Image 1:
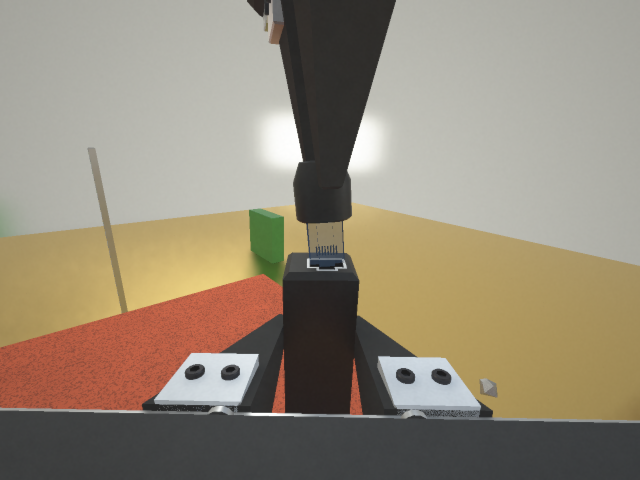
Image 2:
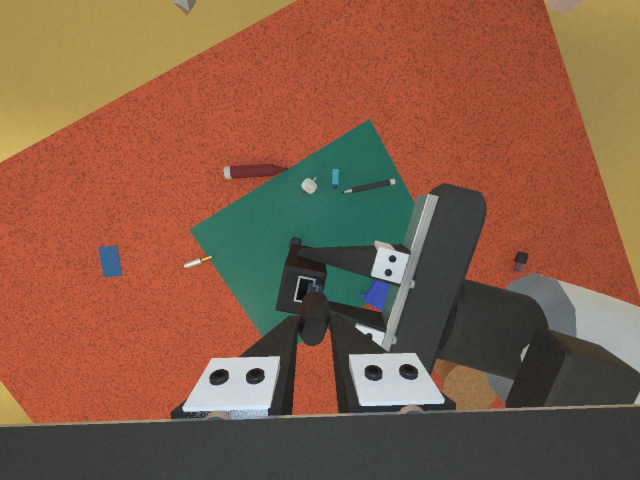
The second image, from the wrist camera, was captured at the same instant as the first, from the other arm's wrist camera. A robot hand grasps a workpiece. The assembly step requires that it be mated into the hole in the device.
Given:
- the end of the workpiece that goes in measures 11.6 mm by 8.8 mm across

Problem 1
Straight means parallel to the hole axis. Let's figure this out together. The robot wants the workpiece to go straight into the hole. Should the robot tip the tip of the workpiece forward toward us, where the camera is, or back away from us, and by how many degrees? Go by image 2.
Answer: Back away from us, 6 degrees.
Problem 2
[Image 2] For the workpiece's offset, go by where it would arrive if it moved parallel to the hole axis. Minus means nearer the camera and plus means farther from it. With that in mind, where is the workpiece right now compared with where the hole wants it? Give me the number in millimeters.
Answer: +1 mm
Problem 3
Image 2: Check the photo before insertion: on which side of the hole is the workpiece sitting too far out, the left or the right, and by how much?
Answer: The right, 4 mm
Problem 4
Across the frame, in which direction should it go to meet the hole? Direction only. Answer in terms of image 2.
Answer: left
